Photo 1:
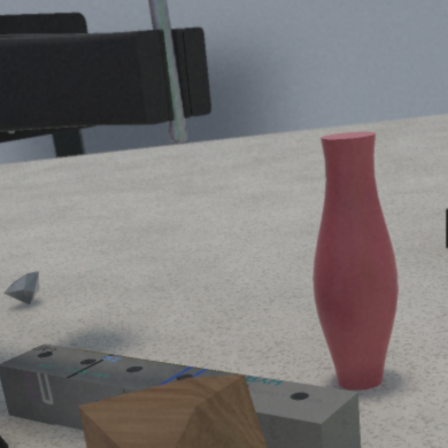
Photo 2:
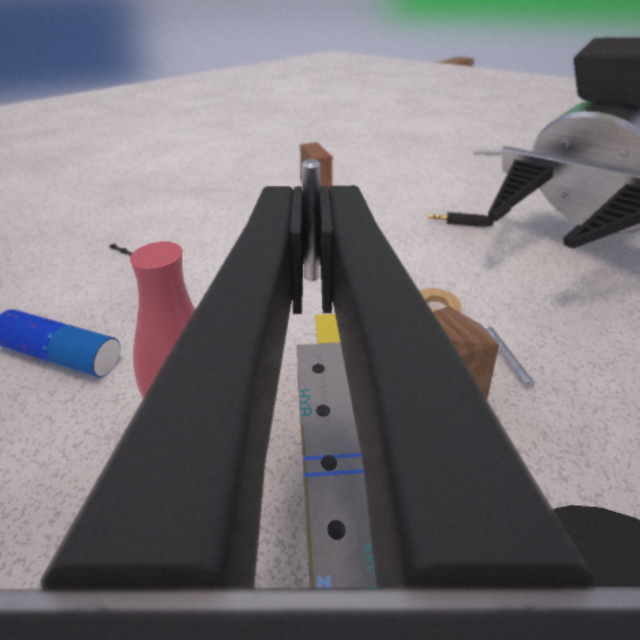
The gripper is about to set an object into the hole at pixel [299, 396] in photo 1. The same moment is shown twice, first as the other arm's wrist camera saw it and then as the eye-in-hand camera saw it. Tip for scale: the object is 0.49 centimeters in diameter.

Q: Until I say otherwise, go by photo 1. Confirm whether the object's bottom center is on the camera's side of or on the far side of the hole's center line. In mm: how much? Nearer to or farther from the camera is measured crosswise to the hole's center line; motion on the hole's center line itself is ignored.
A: 24.6 mm to the far side
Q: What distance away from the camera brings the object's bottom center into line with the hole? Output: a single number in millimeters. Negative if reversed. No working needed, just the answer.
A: -24.6
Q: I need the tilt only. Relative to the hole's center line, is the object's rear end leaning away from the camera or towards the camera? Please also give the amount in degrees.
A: 1 deg away
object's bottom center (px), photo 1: (179, 141)
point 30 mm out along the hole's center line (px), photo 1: (291, 297)
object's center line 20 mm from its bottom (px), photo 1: (167, 65)
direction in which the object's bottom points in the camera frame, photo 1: [0.11, 0.91, 0.39]
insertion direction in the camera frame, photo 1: [0.09, 0.91, 0.41]
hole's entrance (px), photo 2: (318, 368)
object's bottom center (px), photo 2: (311, 278)
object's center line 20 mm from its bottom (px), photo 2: (311, 219)
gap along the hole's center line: 71.1 mm
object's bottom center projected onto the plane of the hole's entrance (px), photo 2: (313, 446)
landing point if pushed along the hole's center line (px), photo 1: (210, 374)
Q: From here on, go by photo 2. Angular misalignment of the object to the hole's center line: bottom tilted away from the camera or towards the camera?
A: away
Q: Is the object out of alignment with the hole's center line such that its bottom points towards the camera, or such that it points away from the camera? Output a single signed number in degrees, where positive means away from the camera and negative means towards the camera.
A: +2
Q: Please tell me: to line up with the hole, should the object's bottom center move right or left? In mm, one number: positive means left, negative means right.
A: -2.0
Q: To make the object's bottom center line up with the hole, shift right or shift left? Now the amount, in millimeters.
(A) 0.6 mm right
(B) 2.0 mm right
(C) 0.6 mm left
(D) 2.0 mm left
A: B
